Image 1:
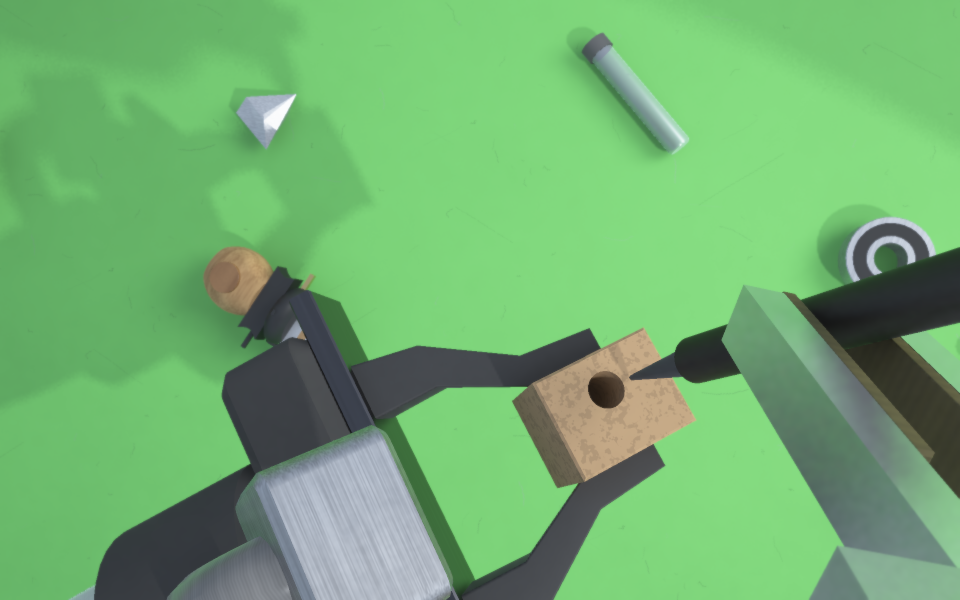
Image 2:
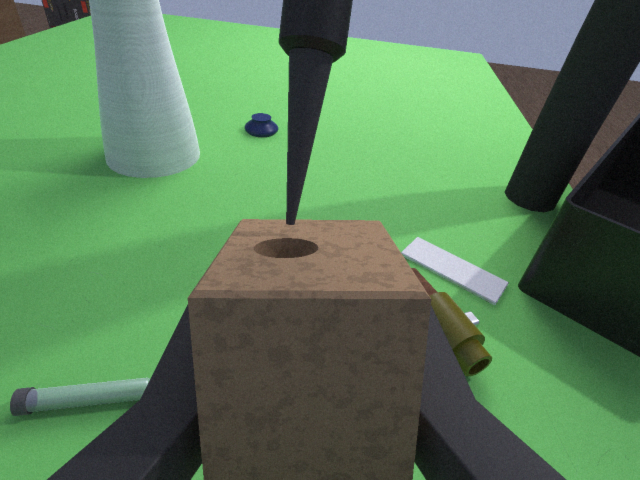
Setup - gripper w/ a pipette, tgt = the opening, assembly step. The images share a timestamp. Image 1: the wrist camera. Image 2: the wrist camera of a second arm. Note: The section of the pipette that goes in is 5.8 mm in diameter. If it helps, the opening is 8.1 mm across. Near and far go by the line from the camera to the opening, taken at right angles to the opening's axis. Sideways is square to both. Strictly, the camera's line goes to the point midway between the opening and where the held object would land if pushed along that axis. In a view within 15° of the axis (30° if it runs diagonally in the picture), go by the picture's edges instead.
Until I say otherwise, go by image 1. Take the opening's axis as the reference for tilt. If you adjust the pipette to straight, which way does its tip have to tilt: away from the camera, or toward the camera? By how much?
Away from the camera, 8 degrees

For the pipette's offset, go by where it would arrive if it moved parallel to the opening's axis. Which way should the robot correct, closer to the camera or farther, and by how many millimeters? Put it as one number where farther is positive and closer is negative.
-5.8 mm

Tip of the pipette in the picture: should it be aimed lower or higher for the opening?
lower

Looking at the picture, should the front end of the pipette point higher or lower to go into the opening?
lower

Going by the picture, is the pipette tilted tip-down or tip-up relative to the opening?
tip-up
